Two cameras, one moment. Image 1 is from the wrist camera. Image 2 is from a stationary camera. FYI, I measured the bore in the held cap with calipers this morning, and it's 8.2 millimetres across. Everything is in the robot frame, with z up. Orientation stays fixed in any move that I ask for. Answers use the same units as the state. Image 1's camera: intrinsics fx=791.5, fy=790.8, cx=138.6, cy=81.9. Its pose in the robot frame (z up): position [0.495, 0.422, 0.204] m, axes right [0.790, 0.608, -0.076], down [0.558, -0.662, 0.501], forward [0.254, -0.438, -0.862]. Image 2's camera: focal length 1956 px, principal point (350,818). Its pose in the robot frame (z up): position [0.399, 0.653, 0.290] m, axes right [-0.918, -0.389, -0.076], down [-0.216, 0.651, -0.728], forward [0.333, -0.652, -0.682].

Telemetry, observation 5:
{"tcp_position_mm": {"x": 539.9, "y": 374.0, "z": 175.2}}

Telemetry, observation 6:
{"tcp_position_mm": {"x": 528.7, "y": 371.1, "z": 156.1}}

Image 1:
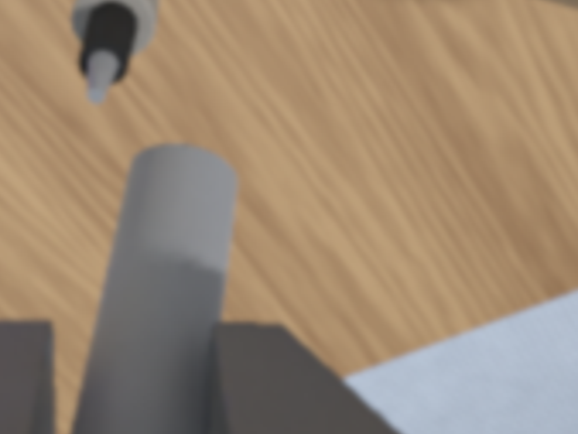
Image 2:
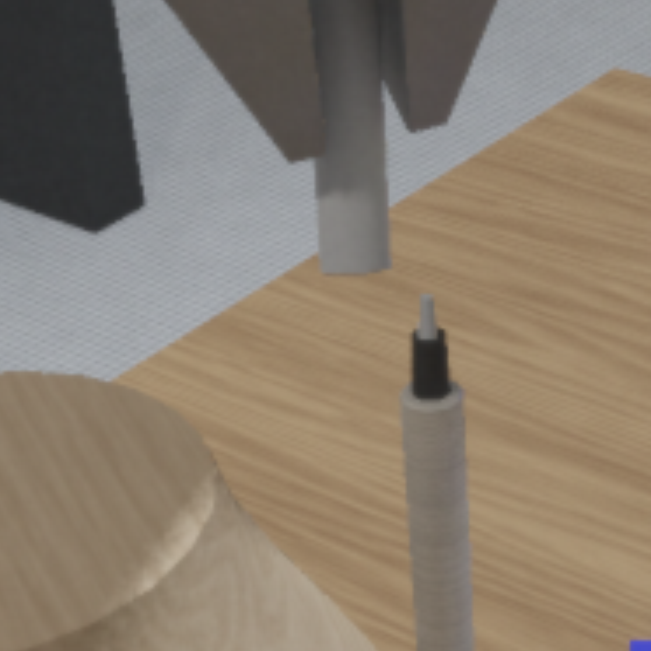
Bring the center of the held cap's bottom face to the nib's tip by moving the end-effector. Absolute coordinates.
{"x": 516.2, "y": 371.3, "z": 153.2}

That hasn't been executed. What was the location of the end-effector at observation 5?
{"x": 539.9, "y": 374.0, "z": 175.2}
